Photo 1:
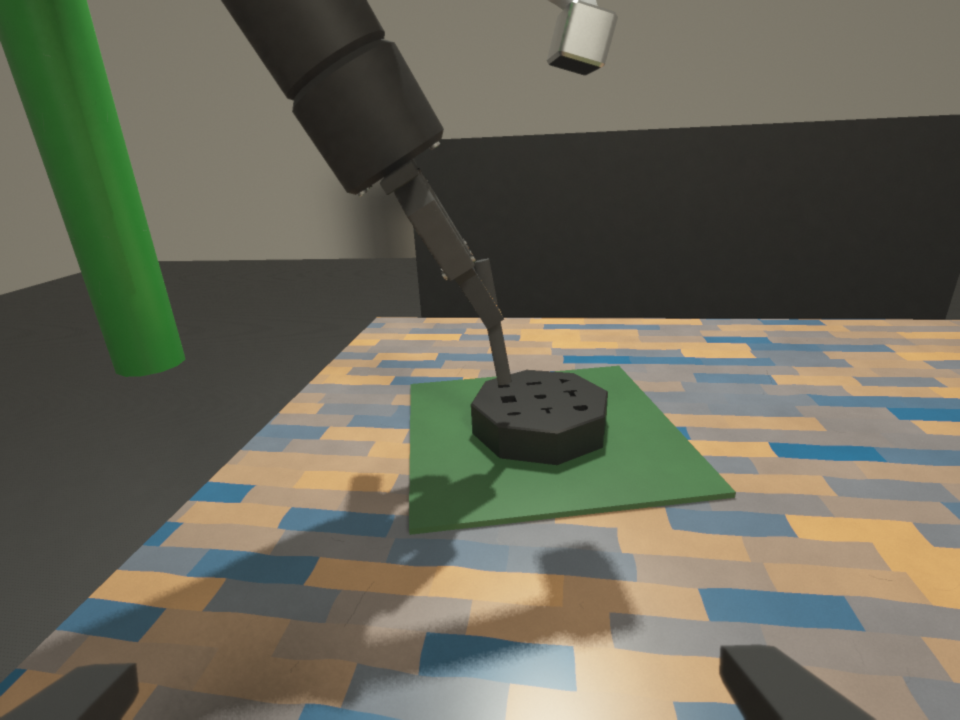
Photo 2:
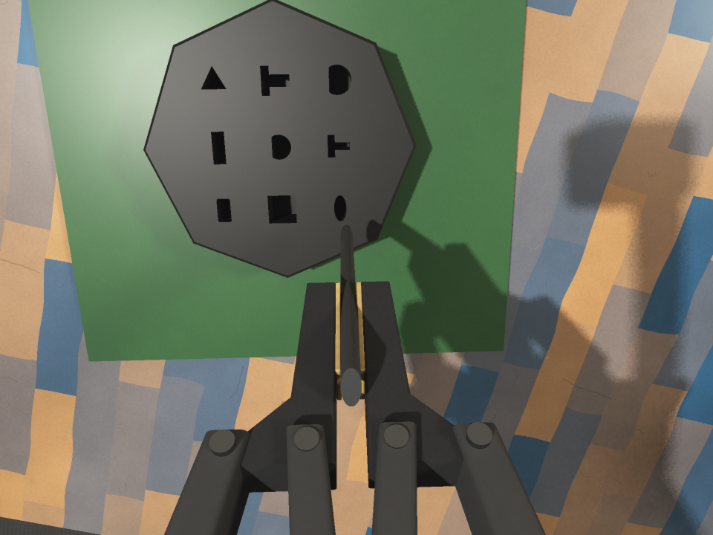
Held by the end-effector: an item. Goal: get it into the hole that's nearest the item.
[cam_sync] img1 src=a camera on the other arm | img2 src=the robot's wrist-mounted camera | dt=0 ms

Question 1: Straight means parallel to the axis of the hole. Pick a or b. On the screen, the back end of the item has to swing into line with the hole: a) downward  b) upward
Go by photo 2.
b

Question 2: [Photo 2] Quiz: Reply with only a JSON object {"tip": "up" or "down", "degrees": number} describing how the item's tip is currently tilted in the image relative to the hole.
{"tip": "up", "degrees": 8.5}

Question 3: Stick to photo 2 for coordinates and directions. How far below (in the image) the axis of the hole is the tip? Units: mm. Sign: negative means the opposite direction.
+5.5
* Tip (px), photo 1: [505, 383]
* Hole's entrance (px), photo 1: [514, 413]
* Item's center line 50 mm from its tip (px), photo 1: [490, 306]
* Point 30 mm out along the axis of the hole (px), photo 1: [513, 370]
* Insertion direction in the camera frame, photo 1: [0.04, 0.92, 0.39]
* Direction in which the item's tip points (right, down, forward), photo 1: [0.19, 0.90, 0.40]
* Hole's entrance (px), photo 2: [340, 208]
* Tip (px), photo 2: [346, 237]
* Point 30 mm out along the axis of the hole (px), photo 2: [339, 225]
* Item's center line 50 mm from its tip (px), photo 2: [348, 315]
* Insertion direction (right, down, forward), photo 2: [-0.03, -0.28, 0.96]
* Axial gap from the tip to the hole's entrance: 23.1 mm
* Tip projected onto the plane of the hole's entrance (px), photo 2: [346, 223]
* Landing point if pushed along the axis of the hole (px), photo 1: [505, 416]
